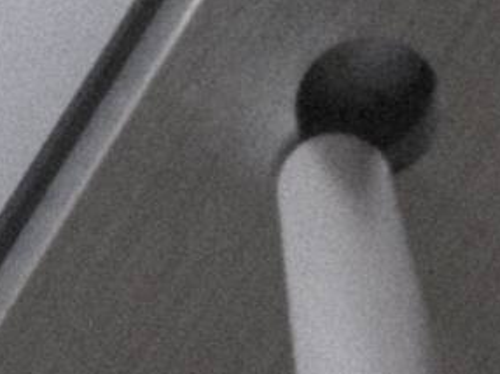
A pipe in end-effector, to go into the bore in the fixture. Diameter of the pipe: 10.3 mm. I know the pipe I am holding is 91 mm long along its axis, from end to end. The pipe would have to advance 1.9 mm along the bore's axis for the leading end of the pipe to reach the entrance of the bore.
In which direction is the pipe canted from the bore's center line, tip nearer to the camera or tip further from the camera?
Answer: Nearer

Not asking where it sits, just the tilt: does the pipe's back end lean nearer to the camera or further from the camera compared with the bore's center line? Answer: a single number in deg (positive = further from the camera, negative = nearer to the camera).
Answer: 3

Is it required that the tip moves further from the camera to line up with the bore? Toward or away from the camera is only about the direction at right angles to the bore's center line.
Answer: No

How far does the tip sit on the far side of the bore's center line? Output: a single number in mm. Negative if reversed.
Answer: 6

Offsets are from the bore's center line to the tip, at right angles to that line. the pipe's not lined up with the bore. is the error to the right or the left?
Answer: to the left

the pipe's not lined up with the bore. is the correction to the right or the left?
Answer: to the right

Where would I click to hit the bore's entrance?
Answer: (369, 108)

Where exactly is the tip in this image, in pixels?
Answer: (335, 187)

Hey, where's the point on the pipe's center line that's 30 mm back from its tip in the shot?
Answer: (364, 352)

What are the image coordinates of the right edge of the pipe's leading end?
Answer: (391, 175)

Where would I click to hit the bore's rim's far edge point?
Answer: (384, 177)

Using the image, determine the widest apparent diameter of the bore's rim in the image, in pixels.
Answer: 150 px

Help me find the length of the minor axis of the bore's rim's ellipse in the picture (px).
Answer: 141 px

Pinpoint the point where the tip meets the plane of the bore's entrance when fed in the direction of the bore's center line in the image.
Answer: (333, 180)

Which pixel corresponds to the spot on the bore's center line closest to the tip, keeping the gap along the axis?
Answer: (370, 115)
